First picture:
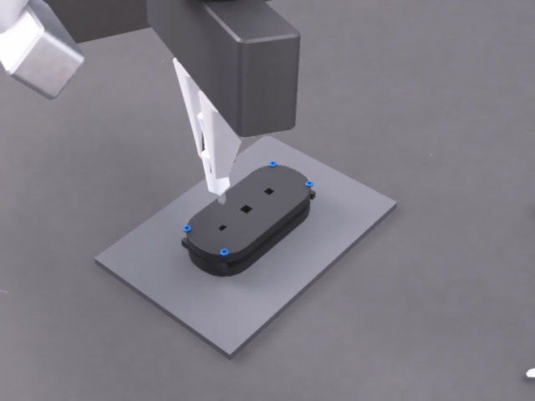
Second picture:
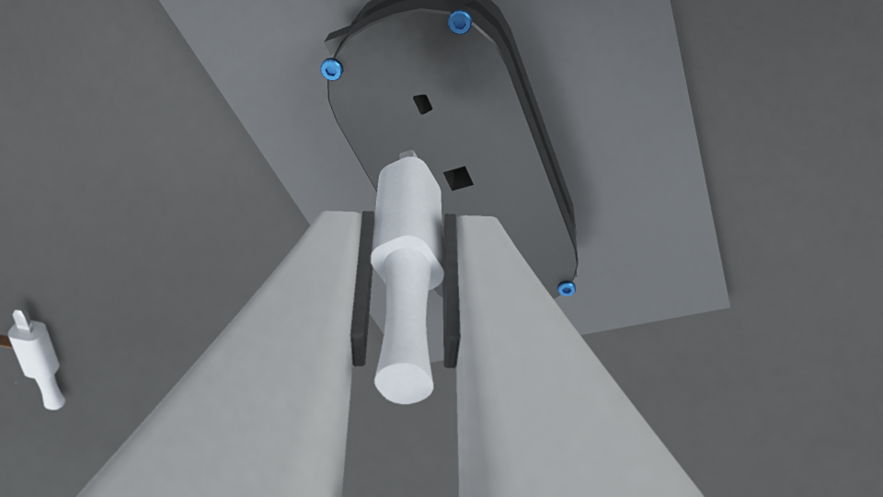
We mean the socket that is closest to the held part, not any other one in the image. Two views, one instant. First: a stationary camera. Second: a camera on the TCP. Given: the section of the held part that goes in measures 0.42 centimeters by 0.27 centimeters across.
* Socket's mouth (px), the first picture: (222, 227)
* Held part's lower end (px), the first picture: (222, 203)
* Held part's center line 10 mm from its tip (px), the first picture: (219, 188)
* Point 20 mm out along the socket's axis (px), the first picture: (220, 201)
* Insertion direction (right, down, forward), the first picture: [0.01, 0.74, 0.68]
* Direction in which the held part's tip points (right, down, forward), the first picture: [0.12, 0.79, 0.60]
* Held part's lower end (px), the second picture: (411, 154)
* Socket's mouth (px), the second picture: (423, 103)
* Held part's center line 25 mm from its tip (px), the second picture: (408, 232)
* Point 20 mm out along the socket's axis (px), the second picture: (408, 156)
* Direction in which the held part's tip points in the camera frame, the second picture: [-0.02, -0.61, 0.79]
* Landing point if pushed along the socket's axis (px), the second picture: (423, 108)
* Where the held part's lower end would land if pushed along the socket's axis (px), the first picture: (224, 227)

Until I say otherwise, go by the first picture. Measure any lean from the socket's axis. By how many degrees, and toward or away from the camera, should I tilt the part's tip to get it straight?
6 degrees, away from the camera.

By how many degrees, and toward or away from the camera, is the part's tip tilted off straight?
6 degrees, toward the camera.

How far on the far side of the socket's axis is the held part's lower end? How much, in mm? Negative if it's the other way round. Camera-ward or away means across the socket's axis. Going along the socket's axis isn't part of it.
0.5

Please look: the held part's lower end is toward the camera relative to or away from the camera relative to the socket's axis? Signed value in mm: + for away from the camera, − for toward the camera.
0.5

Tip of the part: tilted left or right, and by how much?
Right by 6°

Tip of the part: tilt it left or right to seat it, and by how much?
Left by 6°

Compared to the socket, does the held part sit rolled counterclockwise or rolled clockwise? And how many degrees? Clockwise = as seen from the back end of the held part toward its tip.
4° counterclockwise

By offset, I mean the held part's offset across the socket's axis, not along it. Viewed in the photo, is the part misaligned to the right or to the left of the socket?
Right

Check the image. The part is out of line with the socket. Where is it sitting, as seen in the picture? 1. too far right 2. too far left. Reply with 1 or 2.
1

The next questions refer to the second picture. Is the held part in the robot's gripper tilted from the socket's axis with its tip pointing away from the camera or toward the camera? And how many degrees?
5° away
